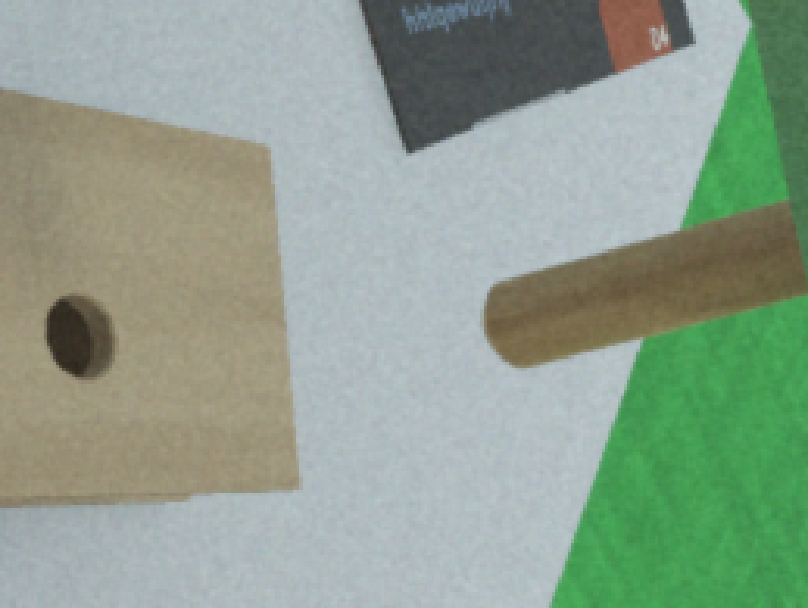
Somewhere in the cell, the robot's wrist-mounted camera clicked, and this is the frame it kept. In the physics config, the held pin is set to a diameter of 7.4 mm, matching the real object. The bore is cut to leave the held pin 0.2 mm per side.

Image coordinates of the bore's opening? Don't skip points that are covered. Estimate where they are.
(81, 336)
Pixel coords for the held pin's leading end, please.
(498, 329)
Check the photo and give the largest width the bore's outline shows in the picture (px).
86
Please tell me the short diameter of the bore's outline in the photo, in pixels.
65
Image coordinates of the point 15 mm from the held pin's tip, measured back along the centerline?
(657, 285)
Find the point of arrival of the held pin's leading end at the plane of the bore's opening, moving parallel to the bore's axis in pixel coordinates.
(100, 385)
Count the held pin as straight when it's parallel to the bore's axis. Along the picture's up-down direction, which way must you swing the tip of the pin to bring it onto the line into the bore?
Upward
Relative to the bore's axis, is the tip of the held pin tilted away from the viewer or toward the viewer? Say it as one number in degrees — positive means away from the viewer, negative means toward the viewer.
-4.0
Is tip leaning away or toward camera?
toward
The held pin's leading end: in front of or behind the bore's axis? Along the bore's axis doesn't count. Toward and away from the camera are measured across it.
Behind
